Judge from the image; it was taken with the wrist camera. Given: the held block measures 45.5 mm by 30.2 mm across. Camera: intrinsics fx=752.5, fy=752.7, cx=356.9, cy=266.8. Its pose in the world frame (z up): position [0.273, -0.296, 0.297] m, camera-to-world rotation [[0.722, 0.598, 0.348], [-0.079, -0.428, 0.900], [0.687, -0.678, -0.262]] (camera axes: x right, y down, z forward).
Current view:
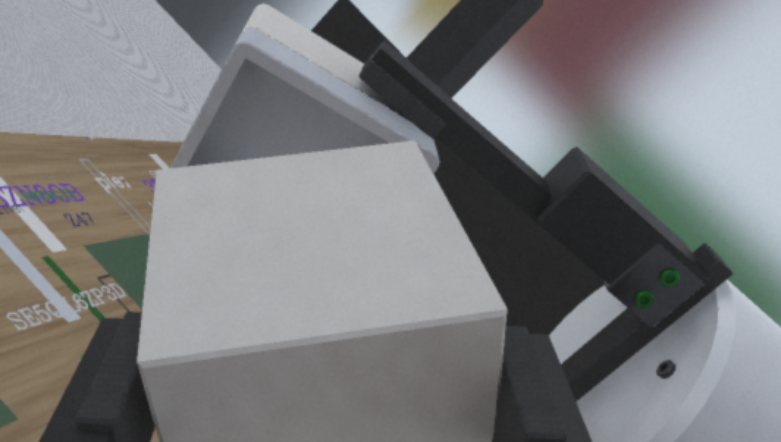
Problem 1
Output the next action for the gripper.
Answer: Swing the held block's tail end 10 degrees left and 3 degrees towards the camera, pivoting on its leading end. Roll it 35 degrees clockwise, as seen from its tail end. Shift the held block 2.4 mm away from the camera. Then slide it straight in.

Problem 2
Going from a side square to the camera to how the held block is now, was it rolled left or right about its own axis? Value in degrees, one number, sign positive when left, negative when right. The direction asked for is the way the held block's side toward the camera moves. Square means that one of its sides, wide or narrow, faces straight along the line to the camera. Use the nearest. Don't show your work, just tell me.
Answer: -5

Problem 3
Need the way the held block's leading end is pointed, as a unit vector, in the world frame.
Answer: [-0.17, 0.98, 0.05]

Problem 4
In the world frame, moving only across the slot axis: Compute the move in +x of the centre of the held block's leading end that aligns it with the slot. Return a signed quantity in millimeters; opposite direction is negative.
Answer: 1.5

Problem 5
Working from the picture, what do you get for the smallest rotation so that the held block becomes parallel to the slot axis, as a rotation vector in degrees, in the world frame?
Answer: [3, 1, -10]

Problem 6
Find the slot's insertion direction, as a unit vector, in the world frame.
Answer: [0.00, 1.00, 0.10]

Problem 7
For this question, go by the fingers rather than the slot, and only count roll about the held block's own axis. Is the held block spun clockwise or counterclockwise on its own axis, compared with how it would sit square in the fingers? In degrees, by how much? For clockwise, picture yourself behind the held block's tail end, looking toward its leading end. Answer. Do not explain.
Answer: Counterclockwise, 6 degrees

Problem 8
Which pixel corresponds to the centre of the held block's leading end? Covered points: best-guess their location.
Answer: [295, 226]

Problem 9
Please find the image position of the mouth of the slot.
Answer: [304, 168]

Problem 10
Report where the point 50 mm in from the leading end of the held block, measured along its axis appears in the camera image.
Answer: [334, 418]

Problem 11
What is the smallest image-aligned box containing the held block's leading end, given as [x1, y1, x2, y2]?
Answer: [161, 142, 411, 303]

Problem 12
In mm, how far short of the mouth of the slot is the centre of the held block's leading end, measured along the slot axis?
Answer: 34.6 mm

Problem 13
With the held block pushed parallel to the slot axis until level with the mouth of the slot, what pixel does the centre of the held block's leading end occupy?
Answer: [304, 158]

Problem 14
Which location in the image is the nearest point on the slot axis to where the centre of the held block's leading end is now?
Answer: [294, 237]
